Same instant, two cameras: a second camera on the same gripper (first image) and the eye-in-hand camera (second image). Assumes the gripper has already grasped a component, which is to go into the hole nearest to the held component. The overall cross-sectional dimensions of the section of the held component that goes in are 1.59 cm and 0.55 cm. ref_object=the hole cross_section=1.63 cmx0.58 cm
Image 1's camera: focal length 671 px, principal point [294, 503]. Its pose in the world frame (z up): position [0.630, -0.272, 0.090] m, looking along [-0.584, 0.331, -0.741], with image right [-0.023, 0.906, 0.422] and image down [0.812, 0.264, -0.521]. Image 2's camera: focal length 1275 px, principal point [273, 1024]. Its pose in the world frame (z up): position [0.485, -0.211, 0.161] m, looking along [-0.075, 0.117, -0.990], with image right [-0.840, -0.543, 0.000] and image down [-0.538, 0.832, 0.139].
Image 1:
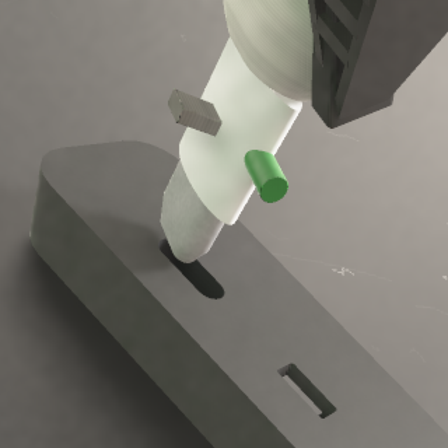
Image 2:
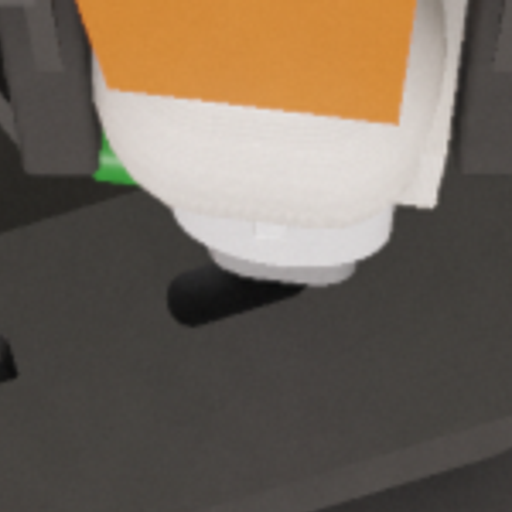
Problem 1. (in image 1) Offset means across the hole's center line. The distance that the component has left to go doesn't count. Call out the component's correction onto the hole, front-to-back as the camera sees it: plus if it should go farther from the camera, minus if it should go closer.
-3.0 mm
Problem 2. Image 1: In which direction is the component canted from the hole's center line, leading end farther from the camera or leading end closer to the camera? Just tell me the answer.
Closer
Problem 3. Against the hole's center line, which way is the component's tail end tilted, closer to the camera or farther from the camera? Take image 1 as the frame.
Farther
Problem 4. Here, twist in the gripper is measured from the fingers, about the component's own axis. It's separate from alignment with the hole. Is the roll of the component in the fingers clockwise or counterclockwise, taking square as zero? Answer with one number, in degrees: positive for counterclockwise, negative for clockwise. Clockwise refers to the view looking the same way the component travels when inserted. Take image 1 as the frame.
-7
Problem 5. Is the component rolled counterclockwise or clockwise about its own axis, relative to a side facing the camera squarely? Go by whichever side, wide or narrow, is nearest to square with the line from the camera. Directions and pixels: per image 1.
Counterclockwise
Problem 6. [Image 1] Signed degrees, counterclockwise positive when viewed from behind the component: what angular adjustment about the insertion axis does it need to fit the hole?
+23
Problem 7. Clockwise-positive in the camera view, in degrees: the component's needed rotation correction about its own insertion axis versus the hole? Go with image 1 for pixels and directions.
-23°
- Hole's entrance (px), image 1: [191, 268]
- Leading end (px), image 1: [176, 240]
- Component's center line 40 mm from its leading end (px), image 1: [288, 25]
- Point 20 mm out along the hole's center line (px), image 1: [229, 173]
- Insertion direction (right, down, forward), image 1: [-0.42, 0.52, 0.74]
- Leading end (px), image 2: [284, 260]
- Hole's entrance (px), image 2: [238, 284]
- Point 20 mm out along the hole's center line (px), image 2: [233, 191]
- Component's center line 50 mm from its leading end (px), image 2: [266, 28]
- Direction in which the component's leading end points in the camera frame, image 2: [0.03, -0.25, 0.97]
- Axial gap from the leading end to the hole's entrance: 2.1 mm
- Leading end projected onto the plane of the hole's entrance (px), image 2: [284, 269]
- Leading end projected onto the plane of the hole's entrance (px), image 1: [173, 249]
